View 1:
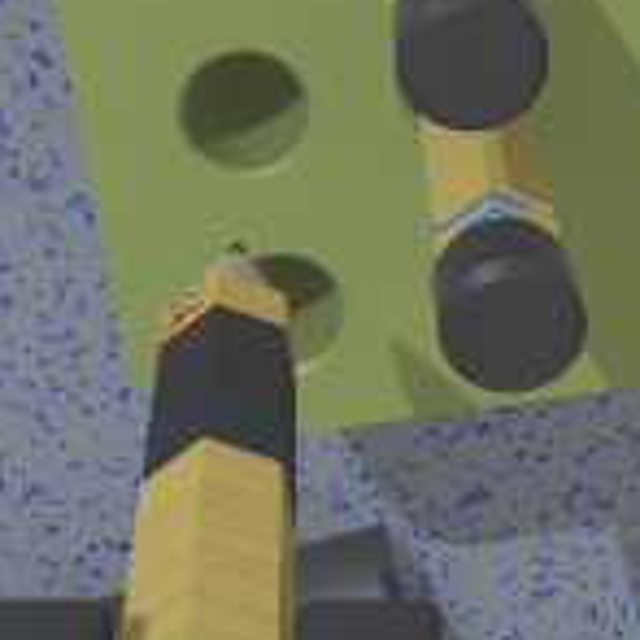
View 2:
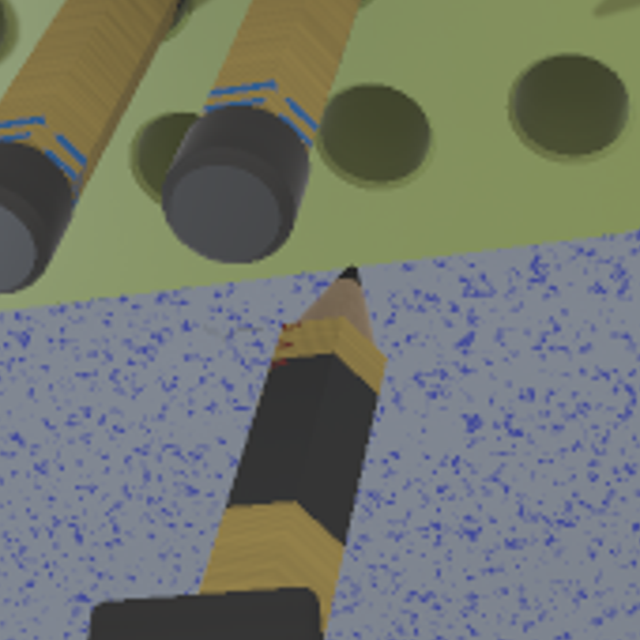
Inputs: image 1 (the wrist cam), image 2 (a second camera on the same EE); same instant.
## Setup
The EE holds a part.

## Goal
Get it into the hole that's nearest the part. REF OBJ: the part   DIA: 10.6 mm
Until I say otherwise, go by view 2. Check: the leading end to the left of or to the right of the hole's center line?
Right

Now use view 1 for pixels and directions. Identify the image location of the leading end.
x=236, y=249

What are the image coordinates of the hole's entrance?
x=245, y=114

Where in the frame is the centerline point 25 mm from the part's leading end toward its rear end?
x=225, y=409

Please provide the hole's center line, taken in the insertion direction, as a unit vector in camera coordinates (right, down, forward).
[0.00, -0.27, 0.96]

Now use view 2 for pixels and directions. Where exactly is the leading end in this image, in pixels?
x=352, y=270

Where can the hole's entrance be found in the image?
x=374, y=136

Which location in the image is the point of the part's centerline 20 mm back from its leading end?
x=315, y=407

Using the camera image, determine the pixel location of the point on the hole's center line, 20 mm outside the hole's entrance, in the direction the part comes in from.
x=344, y=243

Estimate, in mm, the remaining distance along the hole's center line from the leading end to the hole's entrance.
24.5 mm

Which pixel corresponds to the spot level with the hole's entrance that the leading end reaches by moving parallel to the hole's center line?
x=388, y=137

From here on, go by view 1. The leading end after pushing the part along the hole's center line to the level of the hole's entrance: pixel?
x=244, y=129
